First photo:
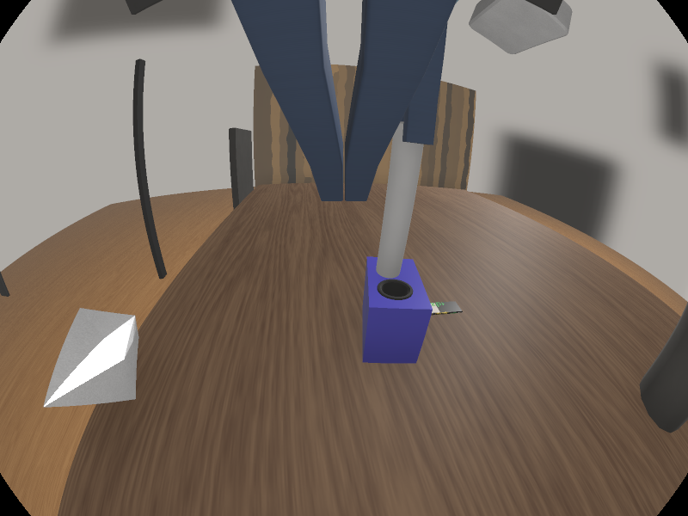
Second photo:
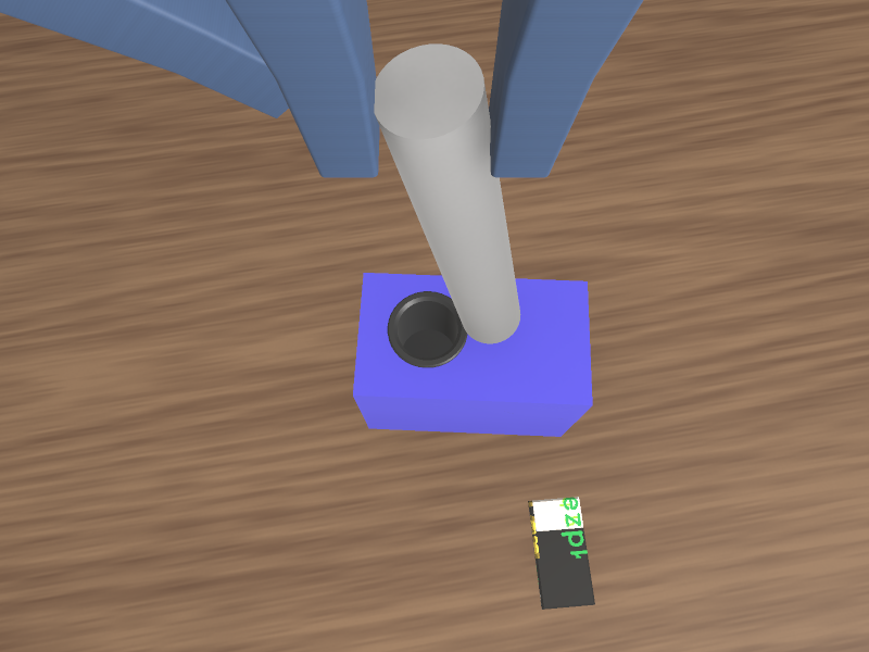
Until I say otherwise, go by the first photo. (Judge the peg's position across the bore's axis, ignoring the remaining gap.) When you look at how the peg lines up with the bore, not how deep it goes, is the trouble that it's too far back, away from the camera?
Yes

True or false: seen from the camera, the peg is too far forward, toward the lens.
False

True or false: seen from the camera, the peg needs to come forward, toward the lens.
True

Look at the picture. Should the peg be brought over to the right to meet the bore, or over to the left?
right

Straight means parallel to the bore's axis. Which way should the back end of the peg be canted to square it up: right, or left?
It should be canted left.

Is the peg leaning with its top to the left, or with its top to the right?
Top to the right

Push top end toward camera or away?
away

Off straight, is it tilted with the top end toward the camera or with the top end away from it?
Top toward
